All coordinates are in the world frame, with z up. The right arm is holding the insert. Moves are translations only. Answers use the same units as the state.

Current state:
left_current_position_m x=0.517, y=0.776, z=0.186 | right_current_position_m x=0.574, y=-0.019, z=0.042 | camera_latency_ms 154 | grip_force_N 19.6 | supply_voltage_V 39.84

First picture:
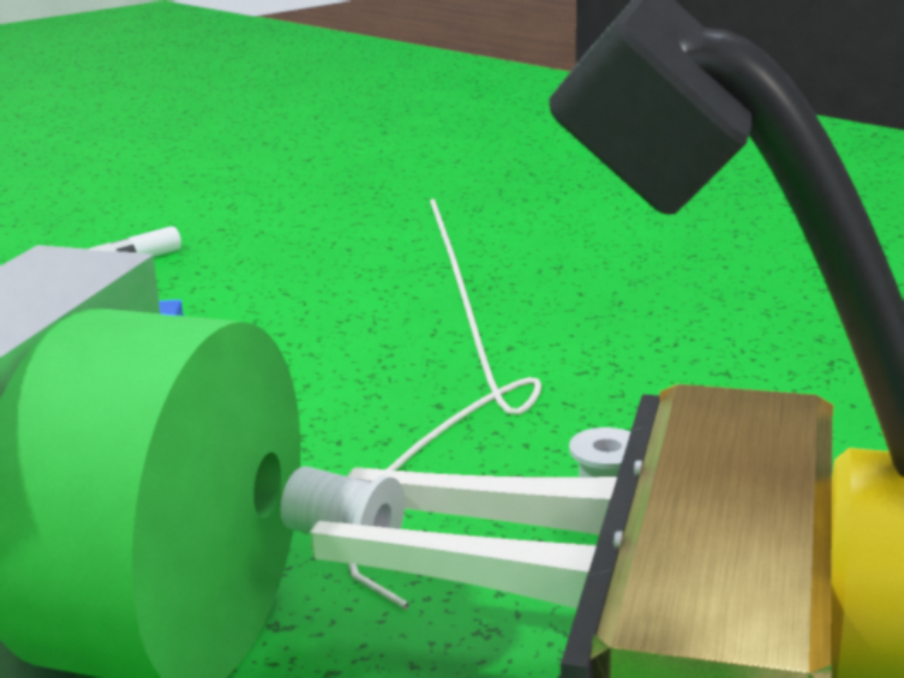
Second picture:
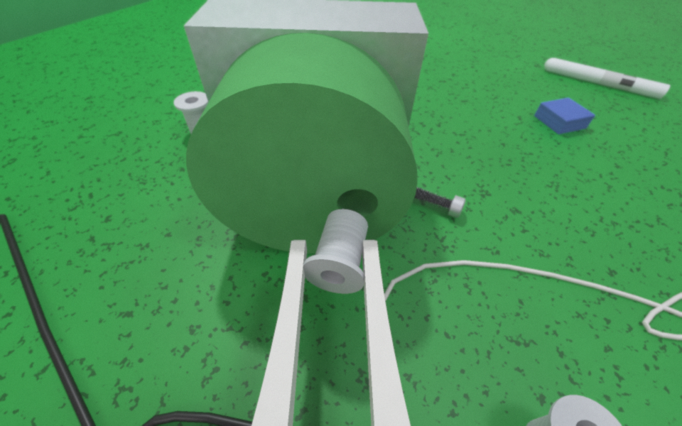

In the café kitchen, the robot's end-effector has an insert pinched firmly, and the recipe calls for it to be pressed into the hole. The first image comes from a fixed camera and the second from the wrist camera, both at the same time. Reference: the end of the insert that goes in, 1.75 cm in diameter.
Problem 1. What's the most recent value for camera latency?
154 ms

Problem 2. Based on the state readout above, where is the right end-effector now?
x=0.574, y=-0.019, z=0.042
